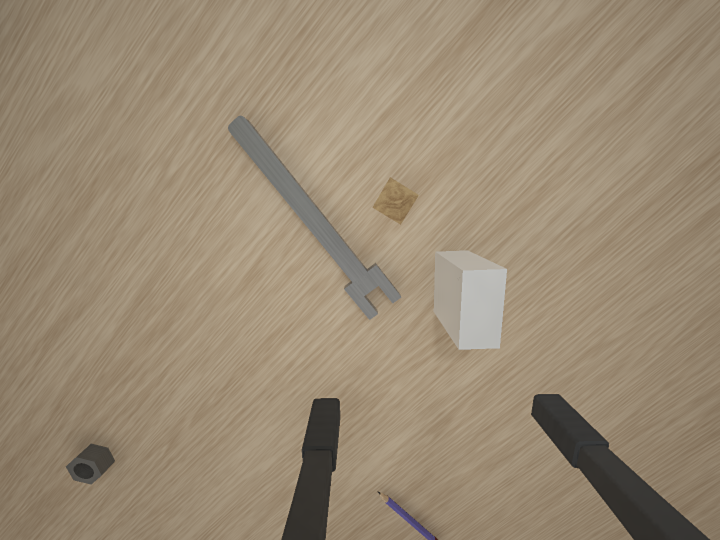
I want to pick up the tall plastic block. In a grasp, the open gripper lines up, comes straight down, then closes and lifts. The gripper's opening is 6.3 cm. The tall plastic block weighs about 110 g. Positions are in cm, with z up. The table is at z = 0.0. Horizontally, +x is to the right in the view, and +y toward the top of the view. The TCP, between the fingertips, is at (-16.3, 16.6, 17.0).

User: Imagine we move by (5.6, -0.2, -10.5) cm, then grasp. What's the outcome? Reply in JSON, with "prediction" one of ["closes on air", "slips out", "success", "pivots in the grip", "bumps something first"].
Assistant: {"prediction": "success"}
